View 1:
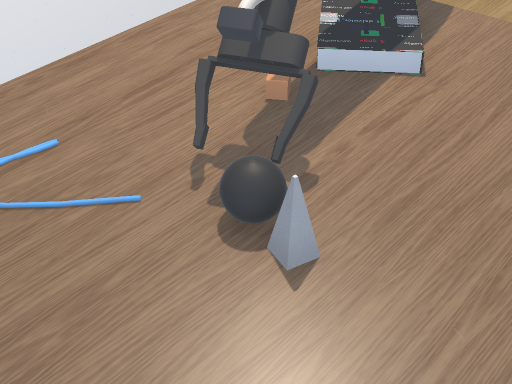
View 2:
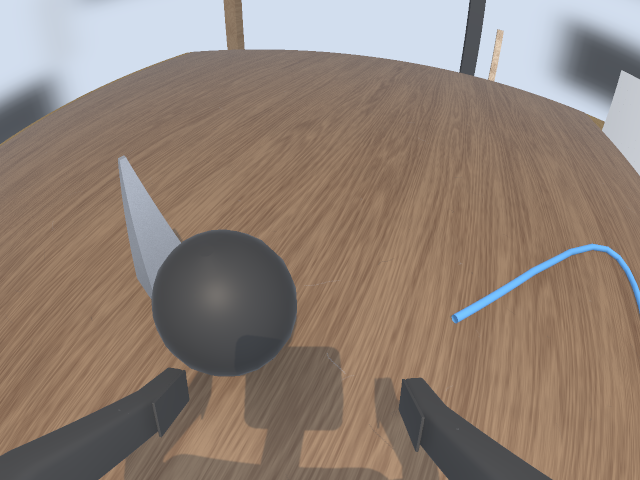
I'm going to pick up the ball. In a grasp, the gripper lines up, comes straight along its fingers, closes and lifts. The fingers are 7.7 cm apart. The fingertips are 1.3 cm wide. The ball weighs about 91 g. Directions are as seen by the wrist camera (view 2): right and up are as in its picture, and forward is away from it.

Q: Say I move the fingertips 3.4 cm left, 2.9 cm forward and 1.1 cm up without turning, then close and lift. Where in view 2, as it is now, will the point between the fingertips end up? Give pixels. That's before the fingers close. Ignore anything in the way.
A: [219, 339]

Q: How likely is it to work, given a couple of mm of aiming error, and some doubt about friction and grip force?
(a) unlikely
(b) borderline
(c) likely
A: b

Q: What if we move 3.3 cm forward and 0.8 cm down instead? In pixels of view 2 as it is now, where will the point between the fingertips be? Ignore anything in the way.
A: [297, 377]
